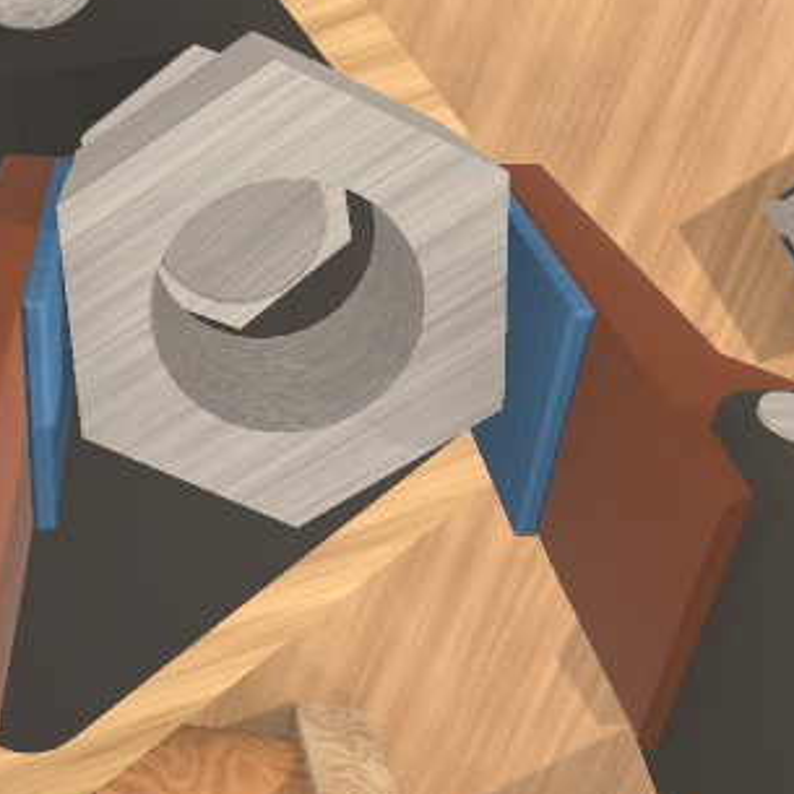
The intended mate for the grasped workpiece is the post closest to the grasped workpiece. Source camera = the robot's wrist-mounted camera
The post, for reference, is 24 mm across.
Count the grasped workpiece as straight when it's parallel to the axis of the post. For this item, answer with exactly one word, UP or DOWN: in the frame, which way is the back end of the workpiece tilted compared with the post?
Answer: DOWN
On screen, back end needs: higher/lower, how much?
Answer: Higher, 9°
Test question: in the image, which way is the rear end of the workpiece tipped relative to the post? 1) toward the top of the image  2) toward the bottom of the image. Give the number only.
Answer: 2
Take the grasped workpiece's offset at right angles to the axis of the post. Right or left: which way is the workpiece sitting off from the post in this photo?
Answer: right
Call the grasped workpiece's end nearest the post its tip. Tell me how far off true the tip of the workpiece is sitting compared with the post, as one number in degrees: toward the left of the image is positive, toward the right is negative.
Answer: -2°
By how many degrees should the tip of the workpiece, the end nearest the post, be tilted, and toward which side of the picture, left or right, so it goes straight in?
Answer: 2° to the left
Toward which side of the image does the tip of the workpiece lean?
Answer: Right
